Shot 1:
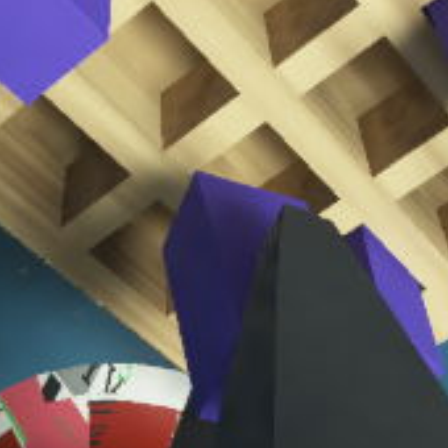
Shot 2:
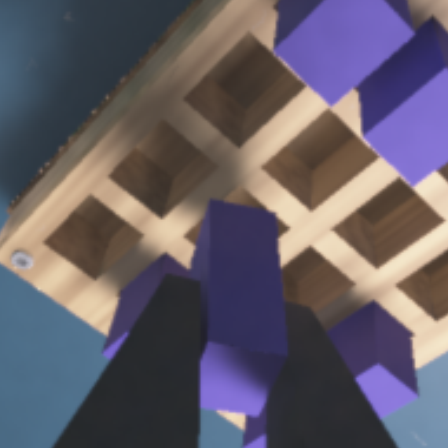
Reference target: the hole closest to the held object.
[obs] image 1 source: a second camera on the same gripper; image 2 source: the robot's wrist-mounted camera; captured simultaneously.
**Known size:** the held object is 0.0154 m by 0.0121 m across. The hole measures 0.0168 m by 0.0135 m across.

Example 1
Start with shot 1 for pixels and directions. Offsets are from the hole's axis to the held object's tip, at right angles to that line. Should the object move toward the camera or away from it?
away

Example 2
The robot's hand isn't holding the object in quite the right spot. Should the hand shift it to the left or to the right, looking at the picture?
It should shift it to the right.

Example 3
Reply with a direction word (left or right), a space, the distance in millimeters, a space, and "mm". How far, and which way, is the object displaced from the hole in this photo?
left 4.9 mm

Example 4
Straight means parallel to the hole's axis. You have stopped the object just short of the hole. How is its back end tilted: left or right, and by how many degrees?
Right, 7°

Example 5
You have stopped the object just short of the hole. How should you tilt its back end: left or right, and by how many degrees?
Left, 7°

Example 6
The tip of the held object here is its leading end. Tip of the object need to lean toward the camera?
Yes

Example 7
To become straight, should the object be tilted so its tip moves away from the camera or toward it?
It should be tilted so its tip moves toward the camera.

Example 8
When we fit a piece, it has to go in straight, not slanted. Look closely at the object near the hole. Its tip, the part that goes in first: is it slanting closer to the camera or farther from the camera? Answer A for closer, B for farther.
B

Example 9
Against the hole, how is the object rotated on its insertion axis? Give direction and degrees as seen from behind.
Anticlockwise 27°
